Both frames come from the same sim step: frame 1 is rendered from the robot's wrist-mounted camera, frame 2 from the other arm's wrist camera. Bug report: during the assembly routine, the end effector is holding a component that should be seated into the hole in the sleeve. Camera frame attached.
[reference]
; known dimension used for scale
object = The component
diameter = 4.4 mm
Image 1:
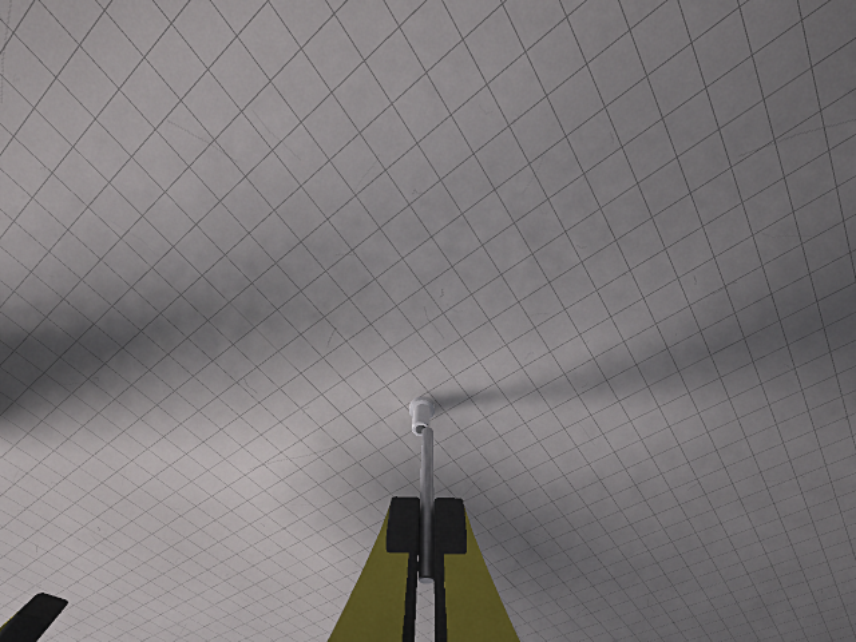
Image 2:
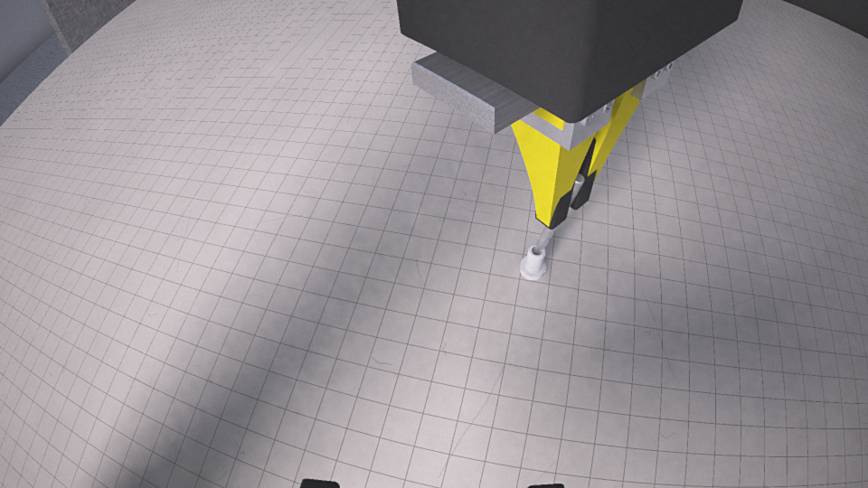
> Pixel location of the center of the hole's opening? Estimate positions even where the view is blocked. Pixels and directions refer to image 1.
(420, 429)
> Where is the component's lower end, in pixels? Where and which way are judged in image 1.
(427, 430)
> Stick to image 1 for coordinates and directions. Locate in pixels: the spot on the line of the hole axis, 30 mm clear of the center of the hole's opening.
(417, 499)
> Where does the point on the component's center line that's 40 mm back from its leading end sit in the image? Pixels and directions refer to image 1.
(426, 549)
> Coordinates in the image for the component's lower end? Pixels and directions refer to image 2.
(540, 245)
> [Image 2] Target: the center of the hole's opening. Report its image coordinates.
(537, 250)
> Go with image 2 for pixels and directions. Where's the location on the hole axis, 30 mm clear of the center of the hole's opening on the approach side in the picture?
(548, 203)
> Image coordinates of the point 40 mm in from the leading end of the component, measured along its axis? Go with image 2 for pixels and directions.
(572, 189)
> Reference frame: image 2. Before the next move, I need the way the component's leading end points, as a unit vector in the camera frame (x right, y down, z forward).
[-0.07, 0.48, 0.88]
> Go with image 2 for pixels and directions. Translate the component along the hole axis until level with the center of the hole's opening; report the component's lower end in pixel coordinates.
(540, 246)
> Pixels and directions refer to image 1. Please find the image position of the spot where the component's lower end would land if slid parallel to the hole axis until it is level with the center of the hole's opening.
(427, 428)
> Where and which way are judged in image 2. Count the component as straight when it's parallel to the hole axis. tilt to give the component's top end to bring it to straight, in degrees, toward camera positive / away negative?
-4°
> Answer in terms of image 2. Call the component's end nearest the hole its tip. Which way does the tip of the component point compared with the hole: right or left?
Left
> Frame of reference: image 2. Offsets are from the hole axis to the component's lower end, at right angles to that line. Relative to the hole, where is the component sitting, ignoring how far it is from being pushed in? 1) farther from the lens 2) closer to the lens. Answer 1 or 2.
1
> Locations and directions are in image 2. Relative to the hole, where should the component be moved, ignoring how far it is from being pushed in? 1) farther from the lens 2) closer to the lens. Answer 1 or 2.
2
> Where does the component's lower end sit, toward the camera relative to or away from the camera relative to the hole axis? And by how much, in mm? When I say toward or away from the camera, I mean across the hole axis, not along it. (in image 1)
toward, 1 mm
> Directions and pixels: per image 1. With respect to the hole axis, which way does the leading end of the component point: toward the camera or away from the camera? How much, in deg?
toward, 9°
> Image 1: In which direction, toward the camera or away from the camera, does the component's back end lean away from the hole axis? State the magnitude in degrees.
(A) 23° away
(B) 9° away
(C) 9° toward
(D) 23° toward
B
